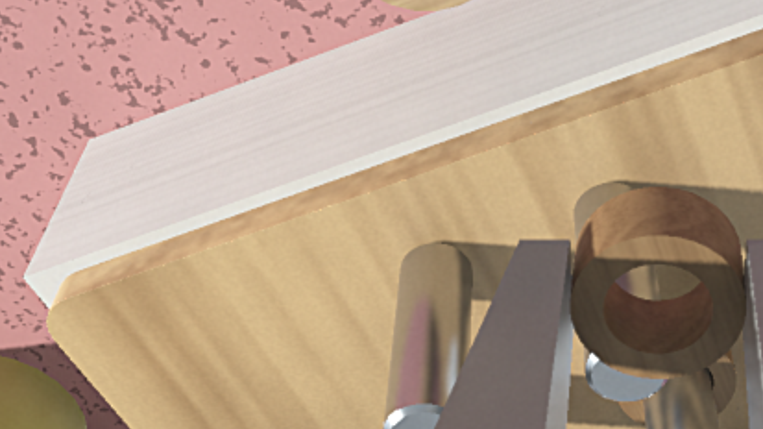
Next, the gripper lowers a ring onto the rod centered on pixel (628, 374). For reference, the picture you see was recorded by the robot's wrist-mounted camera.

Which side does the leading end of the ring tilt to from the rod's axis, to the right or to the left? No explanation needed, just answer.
right

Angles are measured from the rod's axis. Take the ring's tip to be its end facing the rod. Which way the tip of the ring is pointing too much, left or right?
It points too much to the right.

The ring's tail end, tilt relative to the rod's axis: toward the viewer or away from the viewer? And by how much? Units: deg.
3° toward

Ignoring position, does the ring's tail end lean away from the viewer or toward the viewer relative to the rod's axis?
toward

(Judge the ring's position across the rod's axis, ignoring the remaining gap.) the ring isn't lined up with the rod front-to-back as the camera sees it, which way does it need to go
back, away from the camera

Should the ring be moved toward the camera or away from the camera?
away from the camera

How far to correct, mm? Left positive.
6 mm

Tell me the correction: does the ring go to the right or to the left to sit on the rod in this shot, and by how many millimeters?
To the left, 6 millimeters
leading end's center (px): (658, 258)
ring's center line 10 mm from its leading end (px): (658, 304)
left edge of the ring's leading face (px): (575, 264)
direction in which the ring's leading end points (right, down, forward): [0.01, -0.59, 0.81]
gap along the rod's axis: 5 mm
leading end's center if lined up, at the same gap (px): (631, 396)
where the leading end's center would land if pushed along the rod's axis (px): (654, 236)
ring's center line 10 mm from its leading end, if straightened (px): (665, 307)
